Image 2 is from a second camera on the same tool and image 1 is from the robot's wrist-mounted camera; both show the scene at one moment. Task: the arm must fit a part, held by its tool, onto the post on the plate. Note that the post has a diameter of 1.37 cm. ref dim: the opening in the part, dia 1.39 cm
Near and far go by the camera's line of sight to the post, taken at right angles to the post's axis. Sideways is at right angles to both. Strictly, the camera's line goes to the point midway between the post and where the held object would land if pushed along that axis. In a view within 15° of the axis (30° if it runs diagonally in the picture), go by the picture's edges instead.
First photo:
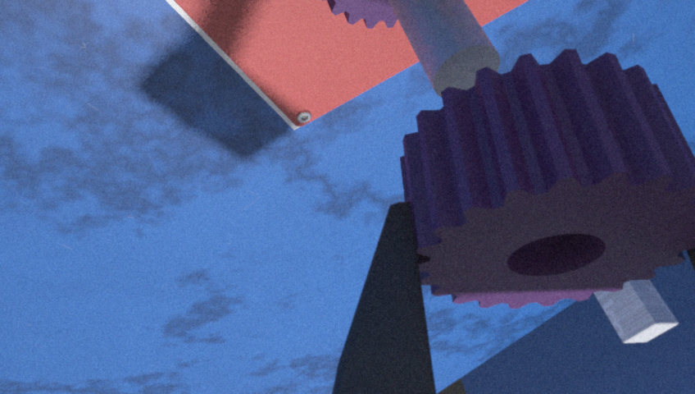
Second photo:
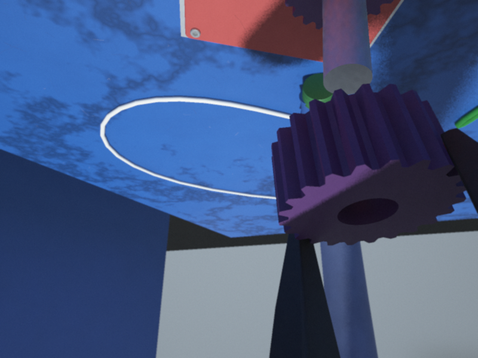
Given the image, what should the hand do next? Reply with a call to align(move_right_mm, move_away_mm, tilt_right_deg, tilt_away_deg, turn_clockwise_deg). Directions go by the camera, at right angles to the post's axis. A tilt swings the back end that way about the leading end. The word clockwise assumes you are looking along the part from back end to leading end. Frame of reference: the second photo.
align(0.7, -2.0, -10, 9, 0)
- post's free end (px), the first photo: (466, 73)
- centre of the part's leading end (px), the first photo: (523, 146)
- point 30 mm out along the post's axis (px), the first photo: (538, 197)
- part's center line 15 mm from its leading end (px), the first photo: (545, 222)
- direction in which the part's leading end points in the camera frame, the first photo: [-0.03, -0.83, 0.55]
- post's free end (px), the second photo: (347, 80)
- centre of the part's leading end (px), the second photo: (347, 145)
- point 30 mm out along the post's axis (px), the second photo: (351, 173)
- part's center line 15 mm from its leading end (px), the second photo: (361, 191)
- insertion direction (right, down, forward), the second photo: [0.09, -0.92, 0.38]
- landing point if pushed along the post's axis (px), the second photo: (345, 85)
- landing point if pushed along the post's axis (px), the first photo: (476, 67)
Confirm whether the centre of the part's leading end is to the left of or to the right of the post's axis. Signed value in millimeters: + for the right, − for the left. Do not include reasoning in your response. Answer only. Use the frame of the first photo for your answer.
2.1
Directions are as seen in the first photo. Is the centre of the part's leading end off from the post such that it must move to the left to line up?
yes
